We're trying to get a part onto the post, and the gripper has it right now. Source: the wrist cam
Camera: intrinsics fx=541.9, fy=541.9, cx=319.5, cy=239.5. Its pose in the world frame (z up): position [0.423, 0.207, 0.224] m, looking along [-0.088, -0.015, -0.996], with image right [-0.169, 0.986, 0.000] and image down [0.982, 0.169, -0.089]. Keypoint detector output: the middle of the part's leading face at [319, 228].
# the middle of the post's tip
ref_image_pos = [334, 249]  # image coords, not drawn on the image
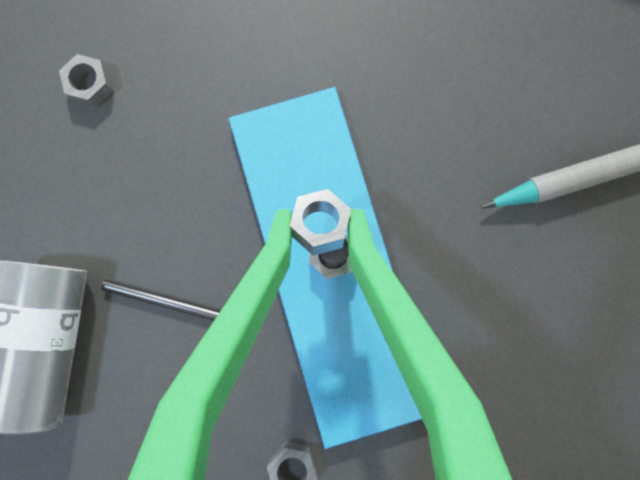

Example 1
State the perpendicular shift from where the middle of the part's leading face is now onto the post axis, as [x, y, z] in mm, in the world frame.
[5.1, 5.7, 0.0]

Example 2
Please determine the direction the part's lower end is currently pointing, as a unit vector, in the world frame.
[0.27, 0.01, -0.96]

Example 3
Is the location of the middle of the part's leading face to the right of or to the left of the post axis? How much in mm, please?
5 mm left

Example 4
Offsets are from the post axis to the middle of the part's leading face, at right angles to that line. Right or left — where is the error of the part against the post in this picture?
Left

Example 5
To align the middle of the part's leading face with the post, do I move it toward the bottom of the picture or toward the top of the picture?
Down

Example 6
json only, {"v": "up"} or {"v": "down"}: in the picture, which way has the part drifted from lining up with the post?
{"v": "up"}

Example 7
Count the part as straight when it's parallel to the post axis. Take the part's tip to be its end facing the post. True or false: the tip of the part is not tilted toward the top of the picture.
True

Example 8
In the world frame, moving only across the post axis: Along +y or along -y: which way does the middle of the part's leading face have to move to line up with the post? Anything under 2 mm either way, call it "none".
+y
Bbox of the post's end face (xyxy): [319, 234, 349, 264]
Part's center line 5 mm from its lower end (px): [320, 221]
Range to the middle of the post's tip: 17.1 cm
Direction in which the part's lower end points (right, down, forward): [-0.03, 0.36, 0.93]

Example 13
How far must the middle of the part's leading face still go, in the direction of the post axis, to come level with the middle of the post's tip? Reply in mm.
Can't tell exactly from nearly end-on: probably 0 to 9 mm. A side view would settle it.
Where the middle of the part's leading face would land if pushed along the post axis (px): [319, 230]
